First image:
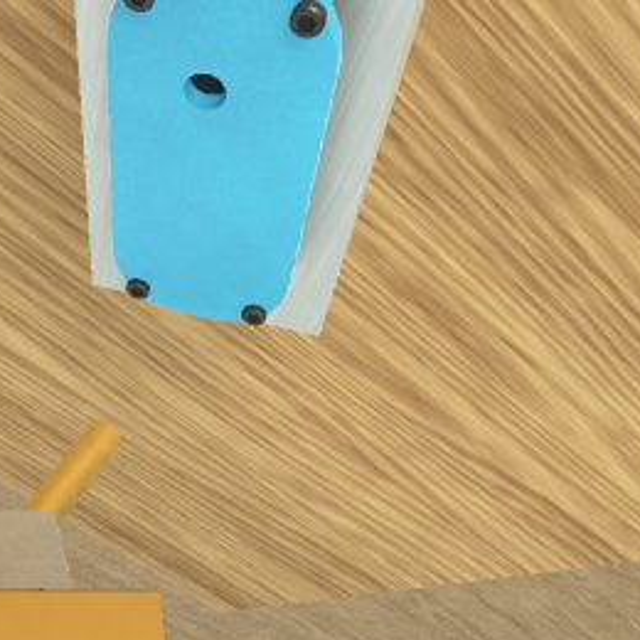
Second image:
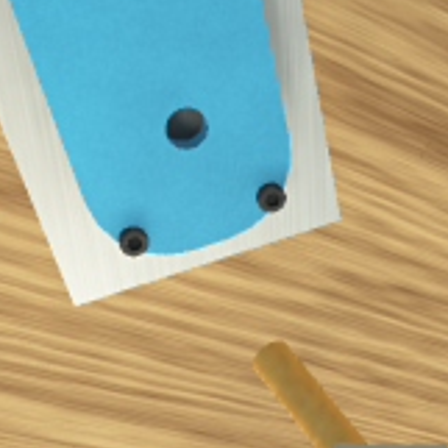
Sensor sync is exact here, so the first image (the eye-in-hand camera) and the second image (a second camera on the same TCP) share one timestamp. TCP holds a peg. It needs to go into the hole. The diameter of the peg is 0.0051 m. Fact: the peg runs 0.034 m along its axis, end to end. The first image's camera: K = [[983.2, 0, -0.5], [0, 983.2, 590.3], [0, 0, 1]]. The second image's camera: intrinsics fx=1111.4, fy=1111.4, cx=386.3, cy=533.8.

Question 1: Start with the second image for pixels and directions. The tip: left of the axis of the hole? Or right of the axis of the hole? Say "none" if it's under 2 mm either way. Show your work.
Tip at [270, 357], hole at [186, 128]
Gap along the axis ≈ 63.6 mm
Pushed straight in, it lands at [158, 137]
Its miss has a component of 29.4 px left
Scale that way ≈ 6.19 px/mm
Offset = 29.4 / 6.19 = 4.7 mm
Answer: left

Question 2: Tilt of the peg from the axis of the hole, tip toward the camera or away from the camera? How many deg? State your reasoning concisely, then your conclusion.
Tip at [270, 357]
10 mm back along its center line: [313, 410]
If it were straight, that would be at [295, 404]
The difference has a component of 17.2 px away from the camera
At about 6.43 px/mm, that's 17.2 / 6.43 = 2.7 mm
Its rear end leans asin(2.7 / 10) = 16° that way, so its tip points toward the camera
Answer: toward, 16°

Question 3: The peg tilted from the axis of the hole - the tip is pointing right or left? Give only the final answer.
left
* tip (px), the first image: [106, 435]
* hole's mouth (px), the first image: [204, 92]
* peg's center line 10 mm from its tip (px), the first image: [68, 482]
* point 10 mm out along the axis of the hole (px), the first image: [186, 139]
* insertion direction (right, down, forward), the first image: [0.35, -0.89, 0.29]
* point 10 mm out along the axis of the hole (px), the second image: [202, 155]
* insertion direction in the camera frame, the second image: [-0.35, -0.66, 0.66]
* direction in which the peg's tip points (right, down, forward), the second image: [-0.56, -0.71, 0.43]
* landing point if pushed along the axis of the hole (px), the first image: [234, 97]
